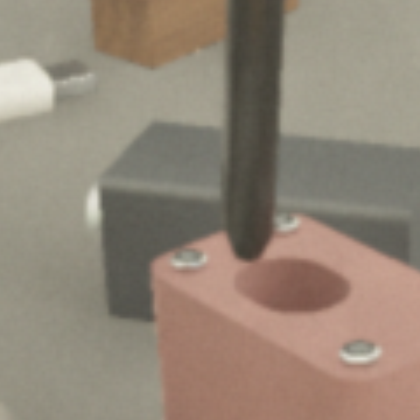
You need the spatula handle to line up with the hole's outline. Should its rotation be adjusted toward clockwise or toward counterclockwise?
It should be adjusted toward counterclockwise.
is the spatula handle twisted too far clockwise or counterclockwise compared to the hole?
clockwise
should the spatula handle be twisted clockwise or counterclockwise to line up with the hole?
counterclockwise
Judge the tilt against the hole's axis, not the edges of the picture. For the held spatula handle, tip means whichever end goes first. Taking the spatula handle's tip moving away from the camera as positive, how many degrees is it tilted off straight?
4.2°
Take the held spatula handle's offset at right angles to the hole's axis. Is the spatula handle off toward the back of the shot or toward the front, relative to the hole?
Toward the front
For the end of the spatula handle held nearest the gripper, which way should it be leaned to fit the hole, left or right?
left
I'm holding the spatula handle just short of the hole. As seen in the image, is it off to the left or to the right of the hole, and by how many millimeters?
To the left, 6.3 mm
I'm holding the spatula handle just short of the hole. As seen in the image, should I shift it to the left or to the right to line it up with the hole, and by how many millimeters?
To the right, 6.3 mm
